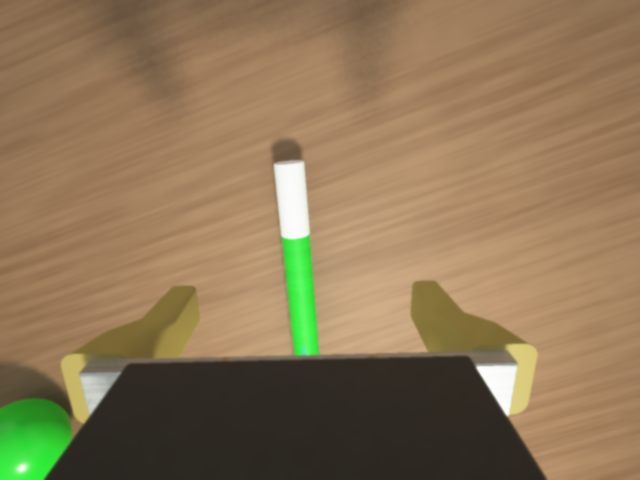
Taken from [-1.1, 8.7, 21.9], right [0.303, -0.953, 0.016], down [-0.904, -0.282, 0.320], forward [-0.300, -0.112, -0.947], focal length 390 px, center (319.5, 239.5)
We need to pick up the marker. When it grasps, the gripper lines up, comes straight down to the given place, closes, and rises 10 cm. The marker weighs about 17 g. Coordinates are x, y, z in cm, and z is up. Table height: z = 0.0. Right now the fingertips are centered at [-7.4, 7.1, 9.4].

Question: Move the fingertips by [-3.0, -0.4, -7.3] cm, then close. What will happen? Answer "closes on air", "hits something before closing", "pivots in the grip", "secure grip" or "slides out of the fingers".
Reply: closes on air

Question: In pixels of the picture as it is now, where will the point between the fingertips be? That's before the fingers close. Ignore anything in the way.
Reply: [298, 288]

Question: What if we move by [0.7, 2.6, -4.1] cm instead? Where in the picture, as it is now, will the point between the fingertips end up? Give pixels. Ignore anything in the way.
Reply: [256, 231]

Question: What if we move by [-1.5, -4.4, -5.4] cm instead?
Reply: [379, 300]
